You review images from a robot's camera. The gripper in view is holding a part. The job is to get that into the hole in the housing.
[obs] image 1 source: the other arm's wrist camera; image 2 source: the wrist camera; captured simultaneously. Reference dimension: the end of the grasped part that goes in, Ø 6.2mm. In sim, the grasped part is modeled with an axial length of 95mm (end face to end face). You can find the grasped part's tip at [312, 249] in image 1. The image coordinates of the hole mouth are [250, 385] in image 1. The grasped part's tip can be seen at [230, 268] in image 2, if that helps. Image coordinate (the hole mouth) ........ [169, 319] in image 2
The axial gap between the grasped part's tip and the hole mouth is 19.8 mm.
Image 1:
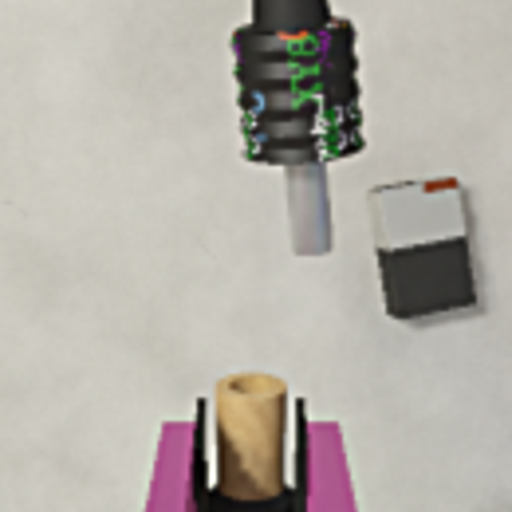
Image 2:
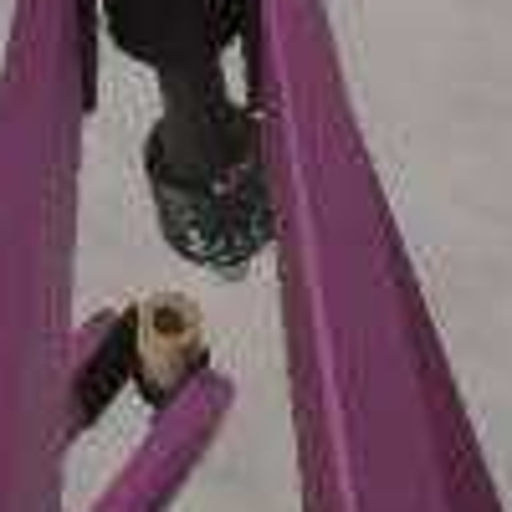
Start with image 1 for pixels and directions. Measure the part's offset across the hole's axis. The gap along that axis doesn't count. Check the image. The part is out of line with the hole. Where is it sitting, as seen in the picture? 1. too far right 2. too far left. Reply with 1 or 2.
1
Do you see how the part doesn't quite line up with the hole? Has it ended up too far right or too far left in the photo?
It's ended up too far right.
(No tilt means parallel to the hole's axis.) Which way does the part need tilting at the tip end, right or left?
Left
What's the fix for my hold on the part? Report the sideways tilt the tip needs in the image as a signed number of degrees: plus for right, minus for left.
-6°
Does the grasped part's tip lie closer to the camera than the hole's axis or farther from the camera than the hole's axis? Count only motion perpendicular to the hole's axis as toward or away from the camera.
farther
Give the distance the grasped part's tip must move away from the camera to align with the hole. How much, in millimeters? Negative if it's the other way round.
-4
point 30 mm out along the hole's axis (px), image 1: [250, 186]
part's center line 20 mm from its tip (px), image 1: [300, 116]
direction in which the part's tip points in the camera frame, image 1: [0.10, 0.86, 0.50]
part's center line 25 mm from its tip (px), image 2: [211, 178]
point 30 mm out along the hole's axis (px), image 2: [166, 223]
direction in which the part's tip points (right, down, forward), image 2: [0.11, 0.65, 0.76]
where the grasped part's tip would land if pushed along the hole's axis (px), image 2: [228, 328]
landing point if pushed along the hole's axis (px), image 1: [310, 376]
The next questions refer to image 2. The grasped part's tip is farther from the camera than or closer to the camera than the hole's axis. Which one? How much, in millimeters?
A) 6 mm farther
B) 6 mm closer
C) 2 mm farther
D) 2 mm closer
D
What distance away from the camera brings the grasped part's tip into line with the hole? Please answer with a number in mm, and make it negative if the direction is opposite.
2
